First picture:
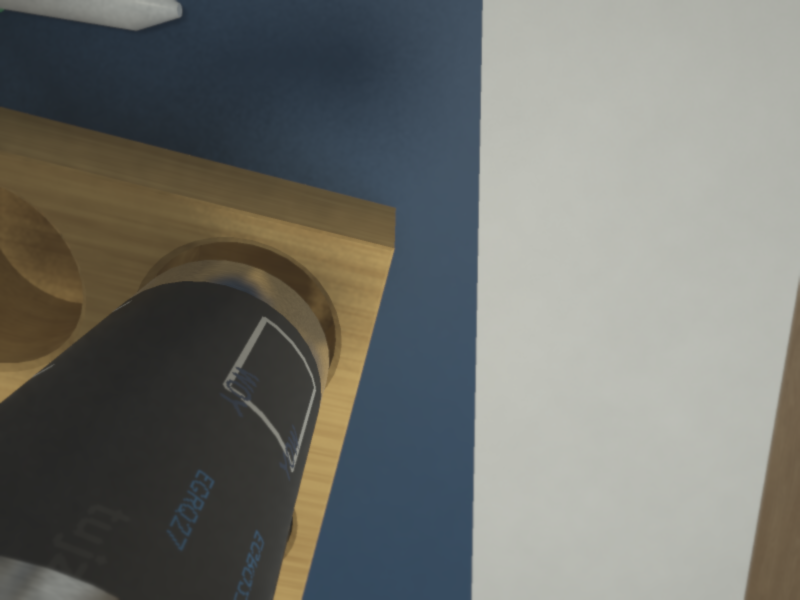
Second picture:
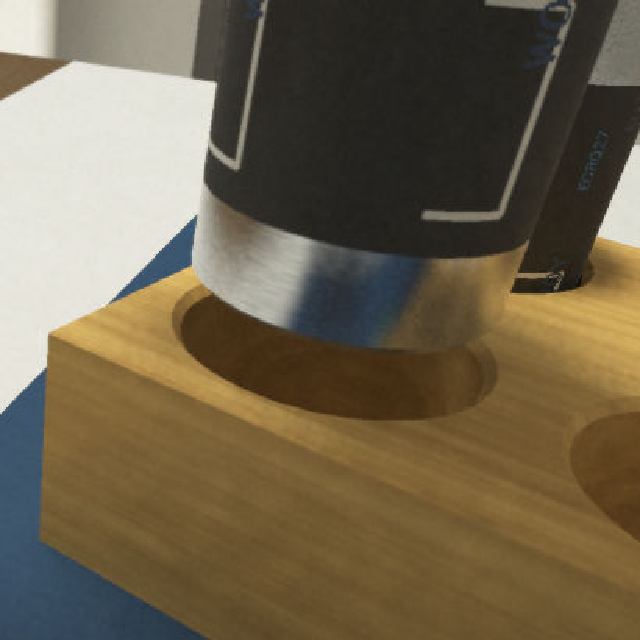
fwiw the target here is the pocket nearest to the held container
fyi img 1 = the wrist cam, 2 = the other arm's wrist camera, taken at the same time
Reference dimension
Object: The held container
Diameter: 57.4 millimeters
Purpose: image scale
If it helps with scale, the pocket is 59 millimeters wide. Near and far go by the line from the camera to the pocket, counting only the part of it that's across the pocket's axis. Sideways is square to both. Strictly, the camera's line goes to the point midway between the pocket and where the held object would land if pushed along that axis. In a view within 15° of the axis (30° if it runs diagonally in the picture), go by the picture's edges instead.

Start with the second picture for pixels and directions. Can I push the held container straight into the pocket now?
Yes. It's lined up and straight, so push it straight in.
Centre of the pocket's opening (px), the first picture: [238, 336]
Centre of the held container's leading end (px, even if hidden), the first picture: [229, 352]
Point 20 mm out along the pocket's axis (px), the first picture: [216, 371]
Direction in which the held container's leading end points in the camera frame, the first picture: [0.01, -0.39, 0.92]
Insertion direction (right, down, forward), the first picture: [0.00, -0.39, 0.92]
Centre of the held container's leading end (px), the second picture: [340, 287]
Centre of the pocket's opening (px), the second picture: [331, 335]
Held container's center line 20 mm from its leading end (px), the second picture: [367, 181]
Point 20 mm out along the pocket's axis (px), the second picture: [356, 236]
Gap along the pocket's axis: 10 mm
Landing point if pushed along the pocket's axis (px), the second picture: [329, 334]
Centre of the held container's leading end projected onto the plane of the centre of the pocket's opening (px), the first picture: [239, 336]

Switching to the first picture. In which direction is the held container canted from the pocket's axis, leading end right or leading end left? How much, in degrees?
0°
